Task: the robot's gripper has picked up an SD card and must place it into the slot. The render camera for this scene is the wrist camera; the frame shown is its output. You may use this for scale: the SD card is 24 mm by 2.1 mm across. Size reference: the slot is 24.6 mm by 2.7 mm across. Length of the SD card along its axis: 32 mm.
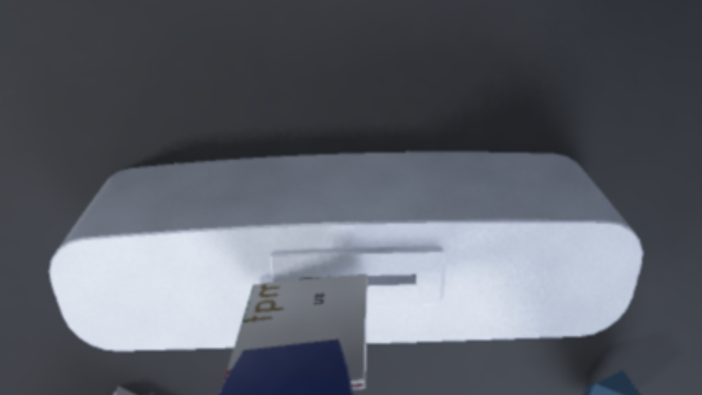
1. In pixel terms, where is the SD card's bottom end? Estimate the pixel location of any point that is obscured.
[309, 282]
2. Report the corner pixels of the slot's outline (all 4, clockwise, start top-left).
[298, 277], [416, 274], [416, 284], [299, 288]
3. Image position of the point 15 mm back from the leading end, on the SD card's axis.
[302, 326]
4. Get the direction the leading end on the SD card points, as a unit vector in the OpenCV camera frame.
[0.07, -0.62, 0.79]
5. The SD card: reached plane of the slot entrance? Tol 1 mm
yes
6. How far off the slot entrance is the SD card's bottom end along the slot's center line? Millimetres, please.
0.9 mm
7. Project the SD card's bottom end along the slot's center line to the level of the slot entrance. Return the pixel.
[309, 280]
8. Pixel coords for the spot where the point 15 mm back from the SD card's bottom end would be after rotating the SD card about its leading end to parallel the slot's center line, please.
[307, 327]
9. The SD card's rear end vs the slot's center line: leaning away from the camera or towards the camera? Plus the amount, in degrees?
towards, 1°
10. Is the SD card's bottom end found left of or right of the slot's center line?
left
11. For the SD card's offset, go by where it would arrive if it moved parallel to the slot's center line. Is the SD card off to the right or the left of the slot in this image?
The left
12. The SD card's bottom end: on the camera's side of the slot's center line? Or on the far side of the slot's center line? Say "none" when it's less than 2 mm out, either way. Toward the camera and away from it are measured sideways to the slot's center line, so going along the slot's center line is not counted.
none
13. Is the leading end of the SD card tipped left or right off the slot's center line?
right
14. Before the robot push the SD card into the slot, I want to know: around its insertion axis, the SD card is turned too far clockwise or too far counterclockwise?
Too far counterclockwise
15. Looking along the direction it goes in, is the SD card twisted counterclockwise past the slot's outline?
Yes.
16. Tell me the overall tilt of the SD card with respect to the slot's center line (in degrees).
4°
